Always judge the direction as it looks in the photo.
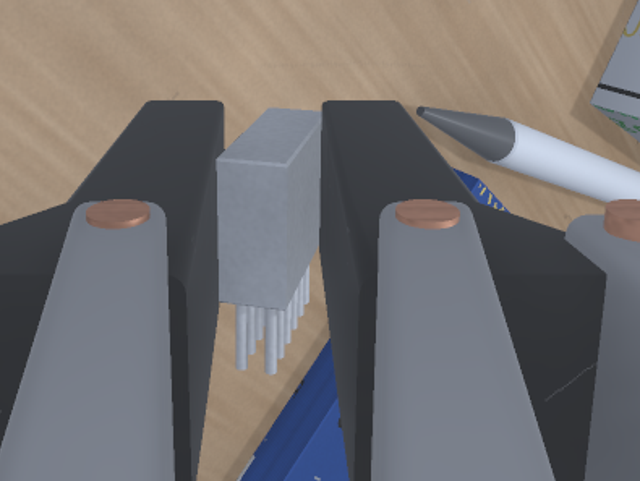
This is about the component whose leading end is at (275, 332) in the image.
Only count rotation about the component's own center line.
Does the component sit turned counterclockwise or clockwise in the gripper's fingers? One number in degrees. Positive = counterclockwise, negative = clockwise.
-14

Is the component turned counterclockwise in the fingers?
No
